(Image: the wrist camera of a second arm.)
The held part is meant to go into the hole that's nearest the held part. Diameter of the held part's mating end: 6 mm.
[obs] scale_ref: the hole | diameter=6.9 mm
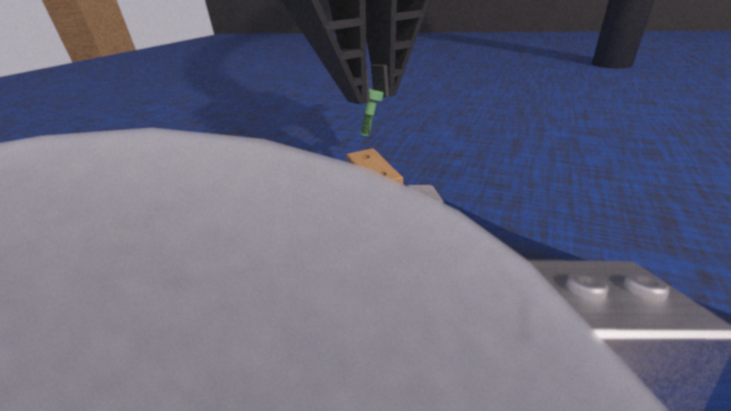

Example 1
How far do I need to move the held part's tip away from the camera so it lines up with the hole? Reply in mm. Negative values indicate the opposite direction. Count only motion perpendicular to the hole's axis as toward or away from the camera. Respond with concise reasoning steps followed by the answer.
Tip at [364, 134], hole at [364, 156]
Gap along the axis ≈ 15.3 mm
Pushed straight in, it lands at [366, 157]
Its miss has a component of 1.0 px towards the camera
Scale that way ≈ 0.68 px/mm
Offset = 1.0 / 0.68 = 1.5 mm
Final answer: 1.5
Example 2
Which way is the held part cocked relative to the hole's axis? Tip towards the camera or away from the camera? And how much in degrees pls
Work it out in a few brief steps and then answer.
Tip at [364, 134]
20 mm back along its center line: [371, 100]
If it were straight, that would be at [362, 101]
The difference has a component of 1.9 px away from the camera
At about 0.51 px/mm, that's 1.9 / 0.51 = 3.7 mm
Its back end leans asin(3.7 / 20) = 11° that way, so its tip points towards the camera
Final answer: Towards, 11°
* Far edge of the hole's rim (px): [364, 154]
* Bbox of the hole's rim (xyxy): [359, 154, 370, 159]
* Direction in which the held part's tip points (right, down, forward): [-0.21, 0.91, 0.36]
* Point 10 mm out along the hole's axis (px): [363, 142]
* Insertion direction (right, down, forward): [0.06, 0.84, 0.55]
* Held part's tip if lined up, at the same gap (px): [363, 133]
